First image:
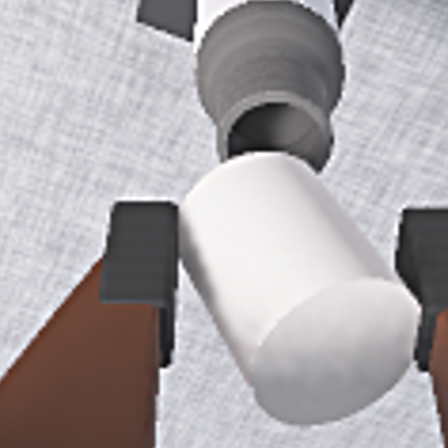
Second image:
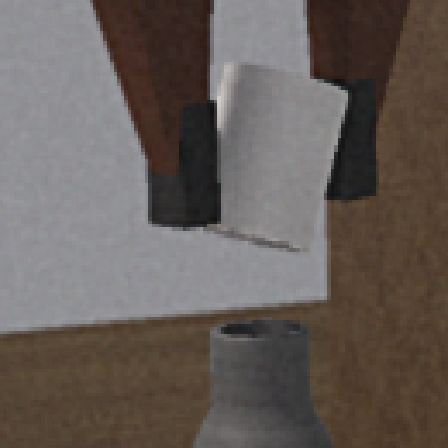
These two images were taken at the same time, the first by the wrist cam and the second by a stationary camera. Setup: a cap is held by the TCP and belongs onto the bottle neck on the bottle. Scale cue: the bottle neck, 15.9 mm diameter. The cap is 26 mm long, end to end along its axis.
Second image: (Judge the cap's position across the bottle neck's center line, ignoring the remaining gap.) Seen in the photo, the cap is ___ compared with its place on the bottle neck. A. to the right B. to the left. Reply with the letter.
B
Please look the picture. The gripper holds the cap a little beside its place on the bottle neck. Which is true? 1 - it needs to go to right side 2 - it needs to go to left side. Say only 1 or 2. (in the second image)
1
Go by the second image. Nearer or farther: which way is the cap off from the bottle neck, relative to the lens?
Nearer
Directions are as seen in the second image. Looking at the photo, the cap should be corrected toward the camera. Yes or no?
No
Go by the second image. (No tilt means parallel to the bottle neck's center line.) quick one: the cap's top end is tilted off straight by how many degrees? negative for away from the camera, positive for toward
-14°
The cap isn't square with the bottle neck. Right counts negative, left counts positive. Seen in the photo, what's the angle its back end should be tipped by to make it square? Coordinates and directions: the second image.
15°
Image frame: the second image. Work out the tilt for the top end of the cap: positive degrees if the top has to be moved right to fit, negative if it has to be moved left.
-15°
